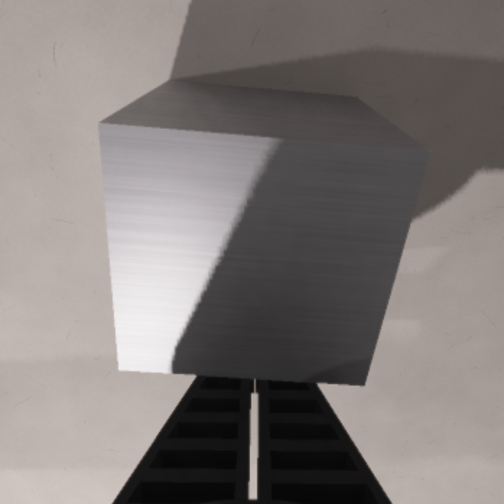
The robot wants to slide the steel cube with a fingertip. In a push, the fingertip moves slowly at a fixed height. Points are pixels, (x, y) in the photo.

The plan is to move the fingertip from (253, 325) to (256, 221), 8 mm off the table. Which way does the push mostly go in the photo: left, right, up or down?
up

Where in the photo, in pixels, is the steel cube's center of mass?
(254, 213)

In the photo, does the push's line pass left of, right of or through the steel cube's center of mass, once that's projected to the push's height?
Through it

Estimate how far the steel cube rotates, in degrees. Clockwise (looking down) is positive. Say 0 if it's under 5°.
0
